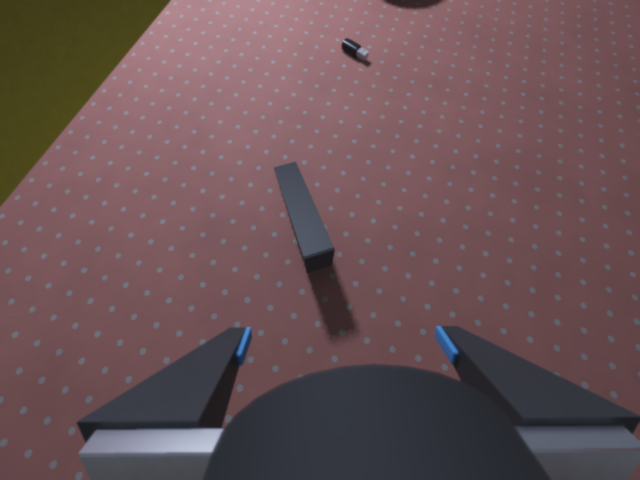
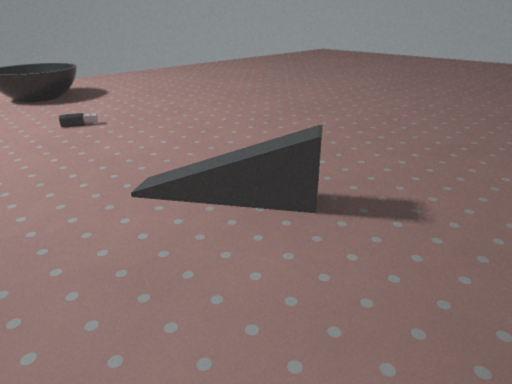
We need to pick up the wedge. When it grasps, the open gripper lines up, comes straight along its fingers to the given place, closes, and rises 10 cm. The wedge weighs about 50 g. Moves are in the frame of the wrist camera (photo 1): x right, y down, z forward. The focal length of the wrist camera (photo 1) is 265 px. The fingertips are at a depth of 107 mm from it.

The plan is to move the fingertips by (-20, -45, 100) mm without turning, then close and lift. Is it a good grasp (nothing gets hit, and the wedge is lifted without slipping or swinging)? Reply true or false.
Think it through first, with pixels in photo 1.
Open fingertips: (258, 230) and (353, 229)
Their height above the table: 26 mm
Way in: clear.
The fingers overlap it by 21 mm from their tips.
Width at the pads: 26 mm
Once gripped, the pads press on it about 10° from head-on.
Weight: about 50 g
Center of mass: (305, 222)
The pads can hold that.
Answer: true

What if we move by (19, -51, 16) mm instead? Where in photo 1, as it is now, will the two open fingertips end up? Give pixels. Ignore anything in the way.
(301, 210) and (460, 210)

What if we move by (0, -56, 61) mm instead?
(276, 209) and (393, 209)

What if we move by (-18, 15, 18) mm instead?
(223, 349) and (379, 348)

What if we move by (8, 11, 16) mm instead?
(277, 343) and (437, 342)
